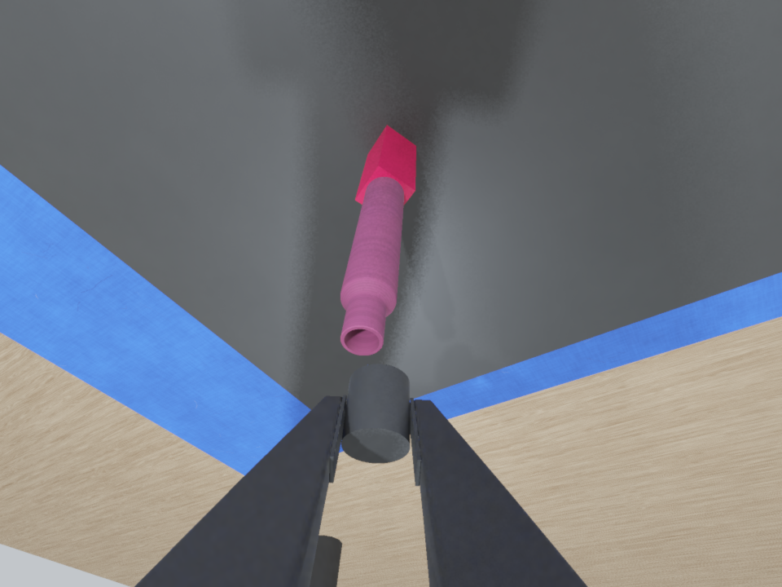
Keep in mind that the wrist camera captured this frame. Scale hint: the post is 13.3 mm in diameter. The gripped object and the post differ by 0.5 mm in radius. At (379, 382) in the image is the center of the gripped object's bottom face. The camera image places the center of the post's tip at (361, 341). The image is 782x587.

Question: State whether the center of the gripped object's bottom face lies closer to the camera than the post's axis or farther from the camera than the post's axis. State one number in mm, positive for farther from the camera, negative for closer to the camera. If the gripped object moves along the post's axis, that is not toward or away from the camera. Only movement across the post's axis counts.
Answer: 6.7

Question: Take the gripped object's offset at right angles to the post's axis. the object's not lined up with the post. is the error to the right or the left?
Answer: to the right

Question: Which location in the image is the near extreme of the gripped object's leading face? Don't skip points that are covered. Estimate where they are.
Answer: (382, 363)

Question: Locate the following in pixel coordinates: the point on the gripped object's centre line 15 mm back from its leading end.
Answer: (376, 427)

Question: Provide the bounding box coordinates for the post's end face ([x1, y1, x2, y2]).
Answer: [340, 326, 383, 356]

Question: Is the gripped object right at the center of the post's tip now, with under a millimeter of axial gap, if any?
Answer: No

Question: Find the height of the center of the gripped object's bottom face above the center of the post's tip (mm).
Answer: 9.4

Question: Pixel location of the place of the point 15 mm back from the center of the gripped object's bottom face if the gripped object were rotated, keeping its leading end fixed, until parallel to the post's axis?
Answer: (375, 427)
